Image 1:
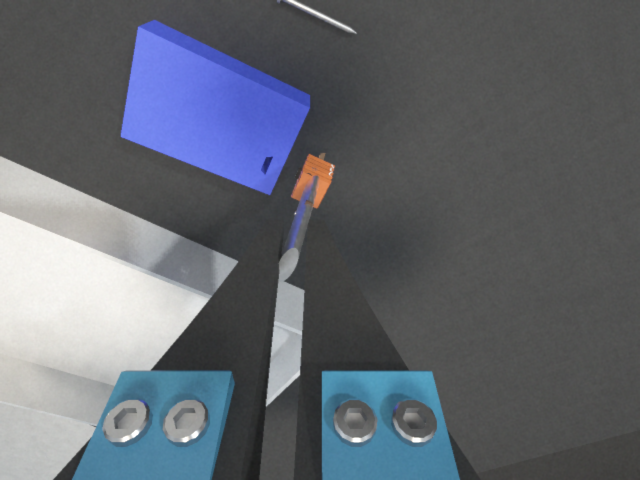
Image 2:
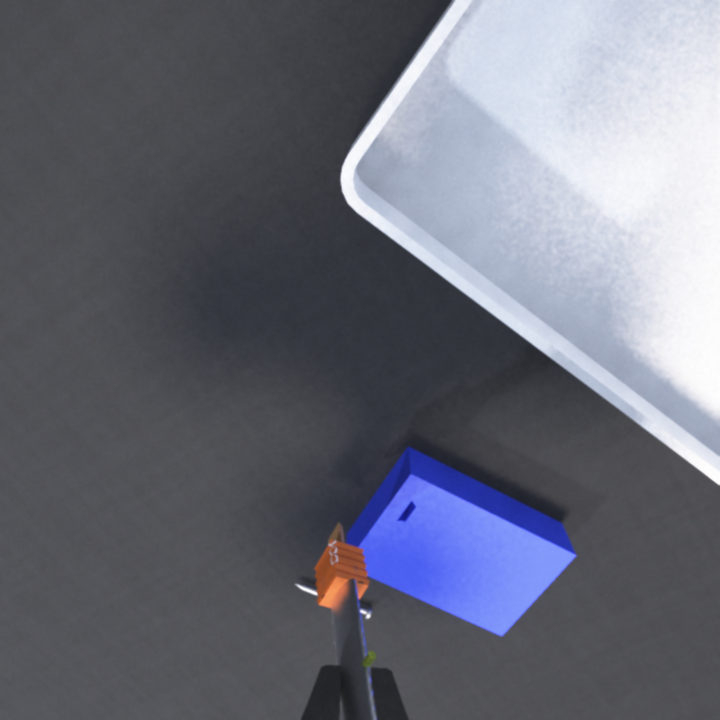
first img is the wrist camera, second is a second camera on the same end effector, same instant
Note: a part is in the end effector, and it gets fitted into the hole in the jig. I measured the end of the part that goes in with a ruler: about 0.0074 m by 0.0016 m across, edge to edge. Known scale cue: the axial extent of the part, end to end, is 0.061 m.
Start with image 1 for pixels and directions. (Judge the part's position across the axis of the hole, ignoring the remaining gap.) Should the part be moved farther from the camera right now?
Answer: Yes
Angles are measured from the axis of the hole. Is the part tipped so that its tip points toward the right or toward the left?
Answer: Its tip points toward the right.
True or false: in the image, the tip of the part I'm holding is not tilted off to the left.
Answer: True
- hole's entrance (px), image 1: (266, 164)
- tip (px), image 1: (319, 160)
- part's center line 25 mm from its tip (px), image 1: (309, 192)
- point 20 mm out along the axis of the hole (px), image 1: (260, 190)
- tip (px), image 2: (335, 531)
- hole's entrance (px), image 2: (407, 512)
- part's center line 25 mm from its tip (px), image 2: (344, 598)
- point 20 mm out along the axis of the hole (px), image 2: (411, 560)
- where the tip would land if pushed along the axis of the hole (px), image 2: (336, 519)
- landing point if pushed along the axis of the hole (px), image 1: (319, 154)
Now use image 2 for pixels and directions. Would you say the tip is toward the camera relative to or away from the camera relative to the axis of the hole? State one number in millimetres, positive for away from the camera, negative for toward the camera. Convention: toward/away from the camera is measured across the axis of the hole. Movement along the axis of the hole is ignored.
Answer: 2.9
